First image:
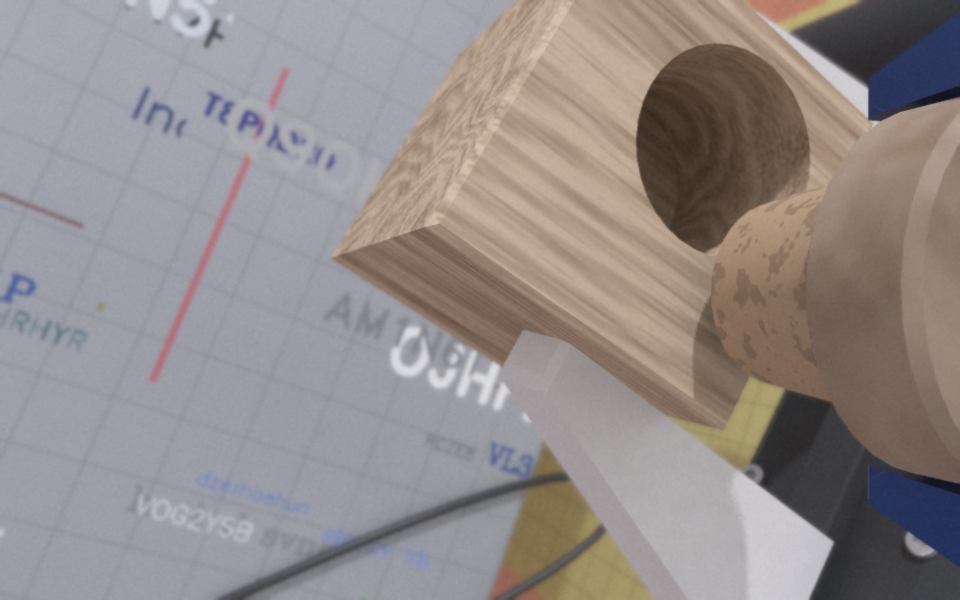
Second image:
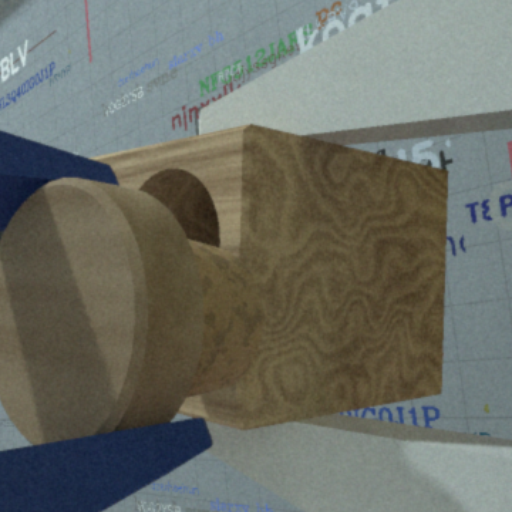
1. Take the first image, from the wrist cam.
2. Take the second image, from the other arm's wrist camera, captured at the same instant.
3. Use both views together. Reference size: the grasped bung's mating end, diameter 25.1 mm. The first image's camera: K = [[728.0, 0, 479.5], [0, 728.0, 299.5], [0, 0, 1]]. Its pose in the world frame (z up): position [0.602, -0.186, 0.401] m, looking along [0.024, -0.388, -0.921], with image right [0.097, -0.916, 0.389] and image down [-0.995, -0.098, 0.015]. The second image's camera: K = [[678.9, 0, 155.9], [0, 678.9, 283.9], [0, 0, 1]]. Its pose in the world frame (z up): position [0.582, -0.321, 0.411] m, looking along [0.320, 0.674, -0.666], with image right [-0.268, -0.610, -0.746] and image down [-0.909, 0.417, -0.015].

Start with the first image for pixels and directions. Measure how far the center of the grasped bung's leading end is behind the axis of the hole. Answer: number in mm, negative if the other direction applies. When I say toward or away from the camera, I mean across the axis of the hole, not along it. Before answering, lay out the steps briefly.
The first image: leading end at (782, 293), hole at (727, 151)
The second image: leading end at (206, 318), hole at (166, 244)
Let g be the gap along the axis, d the offset away from the first image's camera, and s the offset downward in the first image
s ≈ 18.0 mm
In the first image it looks 2.2 mm out along the axis: 0.65 g + 0.75 d - 0.11 s = 2.2
In the second image it looks -6.9 mm out along the axis: 0.76 g - 0.47 d - 0.45 s = -6.9
Solving: g = 3.3 mm, d = 2.7 mm
Answer: 2.7
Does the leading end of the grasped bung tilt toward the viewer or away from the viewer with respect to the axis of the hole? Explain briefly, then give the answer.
Leading end at (782, 293)
20 mm back along its center line: (948, 291)
If it were straight, that would be at (939, 292)
The difference has a component of 8.8 px away from the viewer
At about 7.51 px/mm, that's 8.8 / 7.51 = 1.2 mm
Its tail end leans asin(1.2 / 20) = 3° that way, so its leading end points toward the viewer
Answer: toward
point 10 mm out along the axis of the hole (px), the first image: (789, 133)
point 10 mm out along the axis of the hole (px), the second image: (120, 241)
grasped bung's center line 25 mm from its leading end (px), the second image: (74, 316)
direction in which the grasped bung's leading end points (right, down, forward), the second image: [0.74, 0.04, 0.67]
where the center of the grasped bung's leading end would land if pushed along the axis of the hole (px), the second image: (221, 318)
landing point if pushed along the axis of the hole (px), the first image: (763, 294)
